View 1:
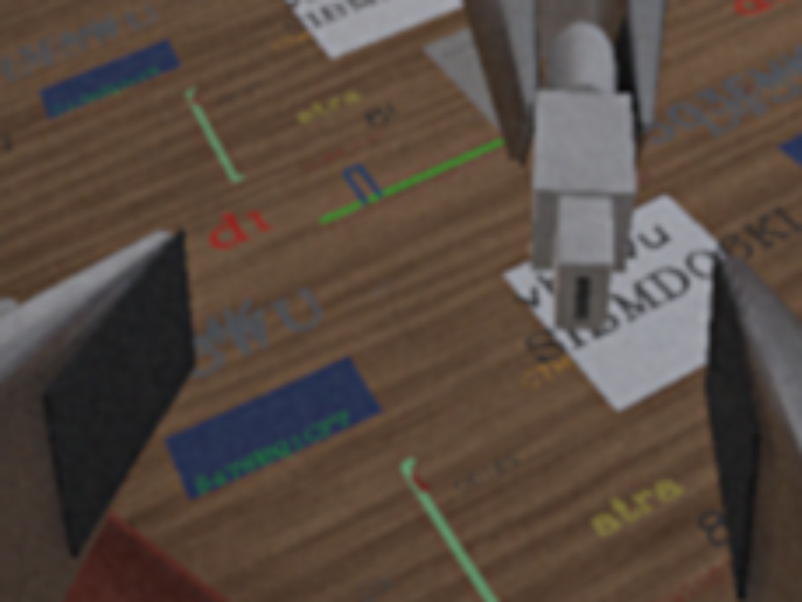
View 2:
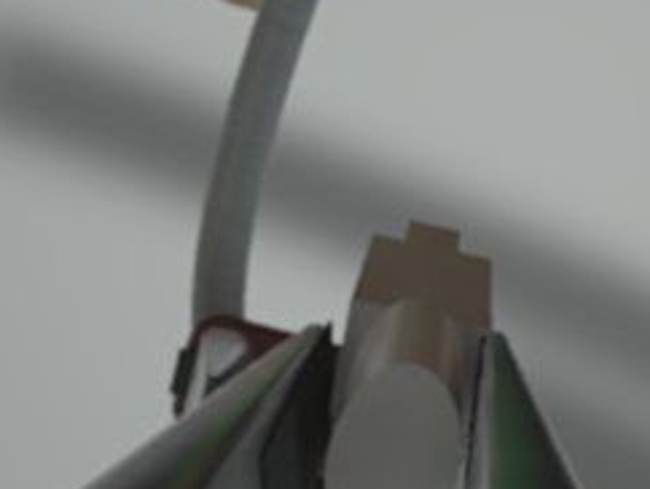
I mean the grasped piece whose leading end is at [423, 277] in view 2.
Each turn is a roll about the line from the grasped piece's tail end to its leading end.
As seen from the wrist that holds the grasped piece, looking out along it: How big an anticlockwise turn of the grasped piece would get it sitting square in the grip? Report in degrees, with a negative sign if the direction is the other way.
12
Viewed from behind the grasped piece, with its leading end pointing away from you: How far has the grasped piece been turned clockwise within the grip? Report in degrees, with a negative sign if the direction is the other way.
12
